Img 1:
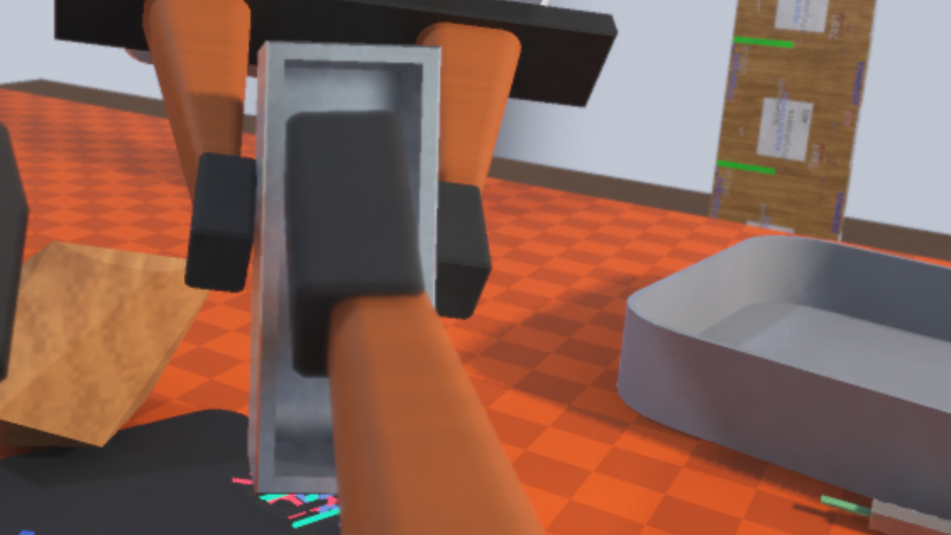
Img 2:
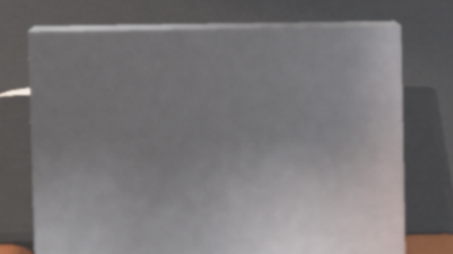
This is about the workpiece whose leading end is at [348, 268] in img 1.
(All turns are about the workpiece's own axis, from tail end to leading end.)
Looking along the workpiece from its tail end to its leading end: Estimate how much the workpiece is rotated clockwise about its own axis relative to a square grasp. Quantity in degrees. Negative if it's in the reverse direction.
6
